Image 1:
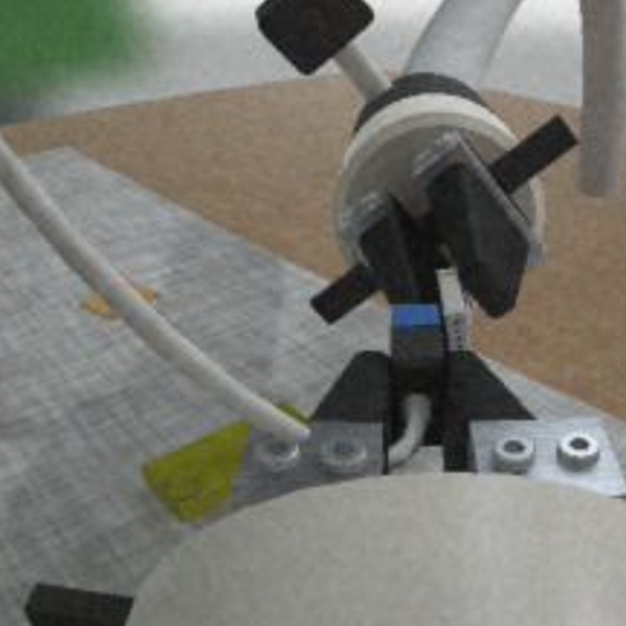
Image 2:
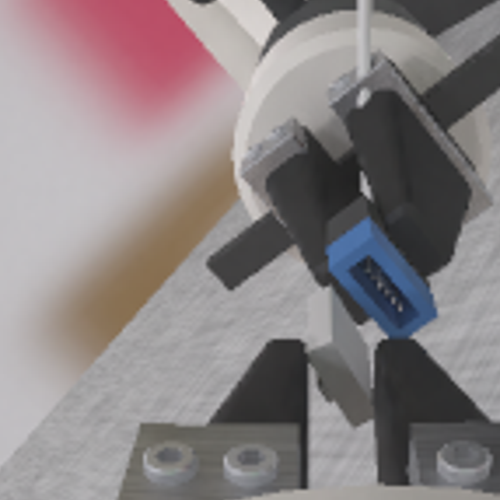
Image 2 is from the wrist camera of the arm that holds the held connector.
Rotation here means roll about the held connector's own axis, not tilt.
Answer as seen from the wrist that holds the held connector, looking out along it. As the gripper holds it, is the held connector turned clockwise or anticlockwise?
Anticlockwise
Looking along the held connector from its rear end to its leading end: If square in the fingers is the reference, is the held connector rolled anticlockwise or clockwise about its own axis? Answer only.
Anticlockwise
